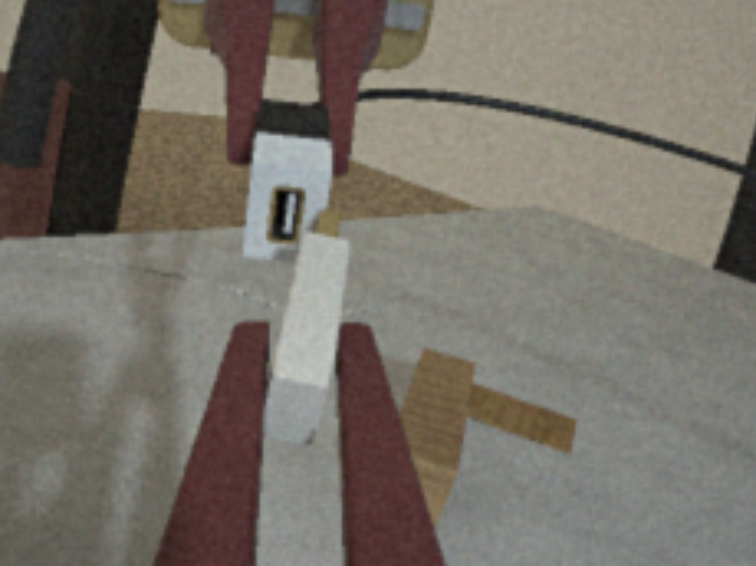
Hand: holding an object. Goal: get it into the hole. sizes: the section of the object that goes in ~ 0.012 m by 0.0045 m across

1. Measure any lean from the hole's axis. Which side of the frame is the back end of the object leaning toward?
Left

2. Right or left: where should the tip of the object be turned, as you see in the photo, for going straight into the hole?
left

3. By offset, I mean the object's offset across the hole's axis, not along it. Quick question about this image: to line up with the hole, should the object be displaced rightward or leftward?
It should be displaced leftward.

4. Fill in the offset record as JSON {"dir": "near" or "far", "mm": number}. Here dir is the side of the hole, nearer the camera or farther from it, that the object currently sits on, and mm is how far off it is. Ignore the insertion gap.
{"dir": "far", "mm": 4}

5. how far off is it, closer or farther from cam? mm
farther, 4 mm

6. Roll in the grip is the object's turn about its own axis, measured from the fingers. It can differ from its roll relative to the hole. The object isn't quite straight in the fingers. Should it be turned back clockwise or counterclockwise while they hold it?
It should be turned back counterclockwise, 9 degrees.

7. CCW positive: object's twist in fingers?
-9°
